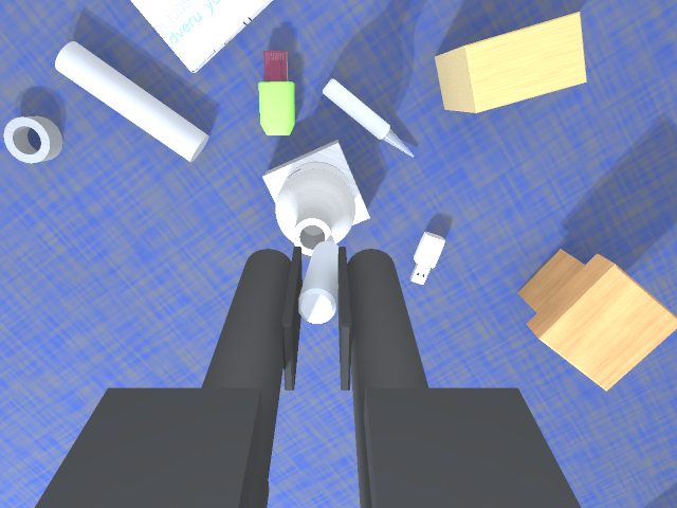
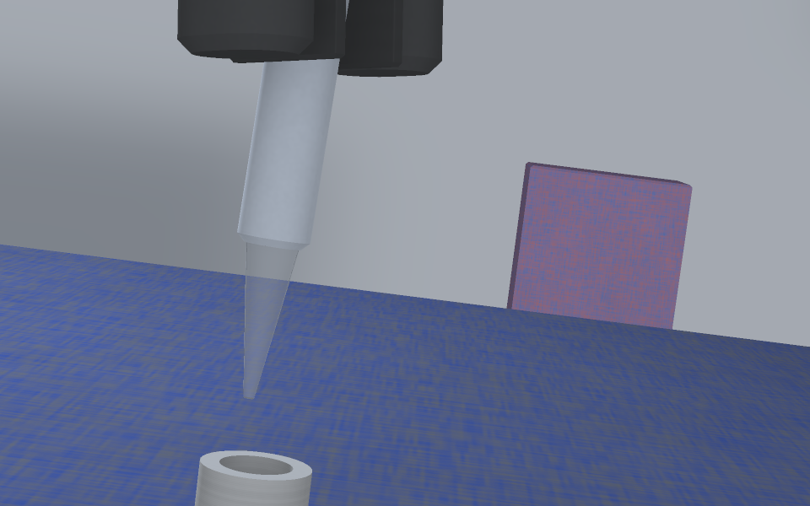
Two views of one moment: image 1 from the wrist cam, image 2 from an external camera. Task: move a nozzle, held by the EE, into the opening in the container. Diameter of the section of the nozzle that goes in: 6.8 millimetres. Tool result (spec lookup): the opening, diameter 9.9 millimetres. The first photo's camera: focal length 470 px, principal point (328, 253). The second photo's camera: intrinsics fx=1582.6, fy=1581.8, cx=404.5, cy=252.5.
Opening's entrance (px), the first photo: (312, 237)
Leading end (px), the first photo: (330, 236)
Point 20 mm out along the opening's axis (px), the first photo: (310, 253)
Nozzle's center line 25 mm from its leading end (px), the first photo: (326, 259)
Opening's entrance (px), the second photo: (256, 464)
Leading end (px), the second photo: (248, 398)
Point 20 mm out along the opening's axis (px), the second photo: (273, 318)
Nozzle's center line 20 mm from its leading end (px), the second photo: (272, 244)
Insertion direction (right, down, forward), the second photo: [-0.12, 0.99, 0.10]
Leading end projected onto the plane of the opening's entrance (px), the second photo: (239, 477)
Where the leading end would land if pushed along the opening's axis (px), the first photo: (330, 229)
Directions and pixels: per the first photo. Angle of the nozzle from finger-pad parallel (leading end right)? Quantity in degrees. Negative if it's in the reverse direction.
3.5
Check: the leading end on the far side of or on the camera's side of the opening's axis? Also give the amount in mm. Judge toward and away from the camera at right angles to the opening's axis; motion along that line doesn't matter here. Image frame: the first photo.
3.7 mm to the camera's side
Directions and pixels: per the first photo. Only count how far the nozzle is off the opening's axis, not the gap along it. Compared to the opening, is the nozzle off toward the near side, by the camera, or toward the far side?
Toward the near side, 3.7 mm.
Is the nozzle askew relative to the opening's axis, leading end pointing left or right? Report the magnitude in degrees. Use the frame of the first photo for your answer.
3.5 deg right
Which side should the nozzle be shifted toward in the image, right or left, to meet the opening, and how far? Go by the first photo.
Left, 6.9 mm
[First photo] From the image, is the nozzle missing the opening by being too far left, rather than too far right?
No
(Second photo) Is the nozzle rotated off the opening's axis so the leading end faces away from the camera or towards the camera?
Towards
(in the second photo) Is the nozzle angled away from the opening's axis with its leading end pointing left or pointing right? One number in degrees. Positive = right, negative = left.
-2.3
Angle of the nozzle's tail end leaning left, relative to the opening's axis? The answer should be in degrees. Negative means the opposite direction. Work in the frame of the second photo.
-2.3
